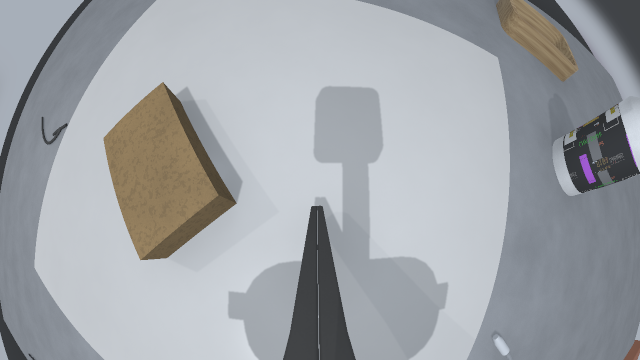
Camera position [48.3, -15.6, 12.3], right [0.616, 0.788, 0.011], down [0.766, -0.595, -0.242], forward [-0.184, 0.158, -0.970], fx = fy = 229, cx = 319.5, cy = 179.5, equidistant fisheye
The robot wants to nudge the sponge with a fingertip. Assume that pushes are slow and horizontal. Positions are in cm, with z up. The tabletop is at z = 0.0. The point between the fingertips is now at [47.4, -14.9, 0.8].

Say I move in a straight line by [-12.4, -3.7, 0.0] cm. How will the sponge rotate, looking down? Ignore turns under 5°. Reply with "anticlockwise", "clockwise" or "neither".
anticlockwise

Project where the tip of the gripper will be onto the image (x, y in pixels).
[169, 101]

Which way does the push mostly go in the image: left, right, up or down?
left

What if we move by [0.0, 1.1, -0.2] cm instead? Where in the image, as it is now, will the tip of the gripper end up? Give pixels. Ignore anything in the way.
[333, 201]

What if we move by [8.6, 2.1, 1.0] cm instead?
[450, 310]
